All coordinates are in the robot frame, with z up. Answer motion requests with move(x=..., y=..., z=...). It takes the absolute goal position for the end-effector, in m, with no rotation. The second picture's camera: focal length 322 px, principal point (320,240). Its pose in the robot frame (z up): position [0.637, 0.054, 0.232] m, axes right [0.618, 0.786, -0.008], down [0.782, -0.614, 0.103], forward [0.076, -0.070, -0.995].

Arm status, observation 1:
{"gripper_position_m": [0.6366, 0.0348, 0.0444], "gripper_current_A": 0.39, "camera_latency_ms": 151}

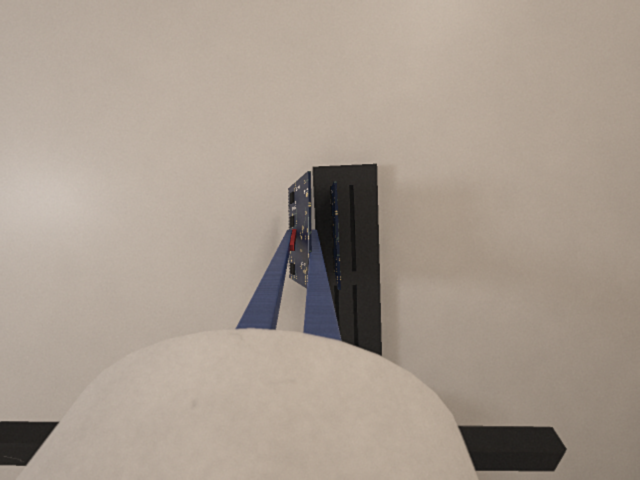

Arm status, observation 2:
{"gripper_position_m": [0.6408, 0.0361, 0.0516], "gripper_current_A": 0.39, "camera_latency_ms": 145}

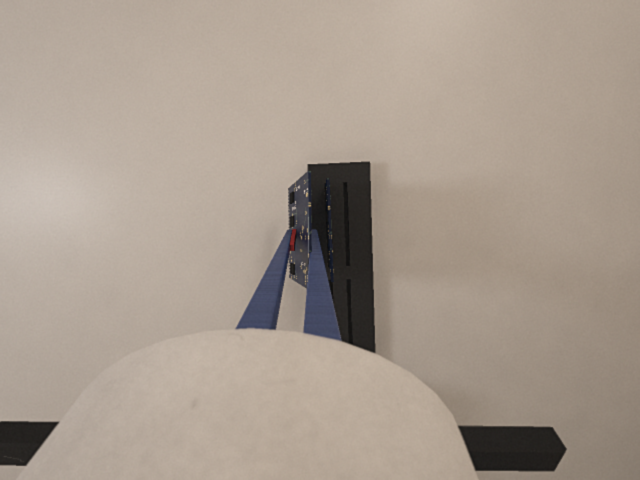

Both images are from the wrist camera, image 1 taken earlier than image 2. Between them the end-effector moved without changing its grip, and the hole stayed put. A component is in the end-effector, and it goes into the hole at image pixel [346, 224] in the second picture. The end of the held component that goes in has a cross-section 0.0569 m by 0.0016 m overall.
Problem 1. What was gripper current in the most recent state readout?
0.39 A
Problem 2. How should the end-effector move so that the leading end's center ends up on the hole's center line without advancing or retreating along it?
move(x=0.6608, y=0.0683, z=0.0516)
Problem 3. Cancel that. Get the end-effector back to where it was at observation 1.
move(x=0.6366, y=0.0348, z=0.0444)
